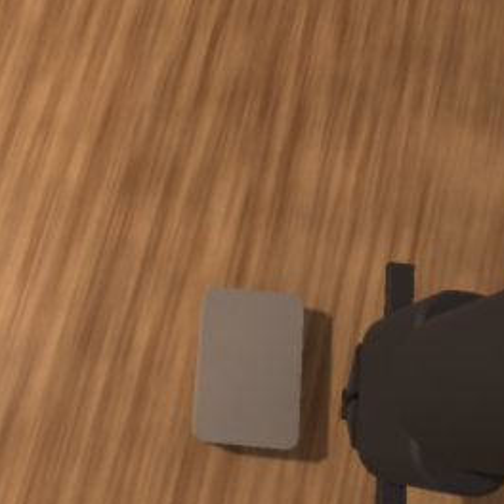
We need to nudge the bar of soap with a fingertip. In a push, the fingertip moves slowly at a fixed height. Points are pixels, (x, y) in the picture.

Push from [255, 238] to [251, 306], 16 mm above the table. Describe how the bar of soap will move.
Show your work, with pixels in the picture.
In the picture, it goes mostly down.
The center of mass is at [246, 368].
The push's line passes through the center of mass.
Pushing down, through the center of mass, slides it with almost no turn.
Answer: It slides along with almost no turn.
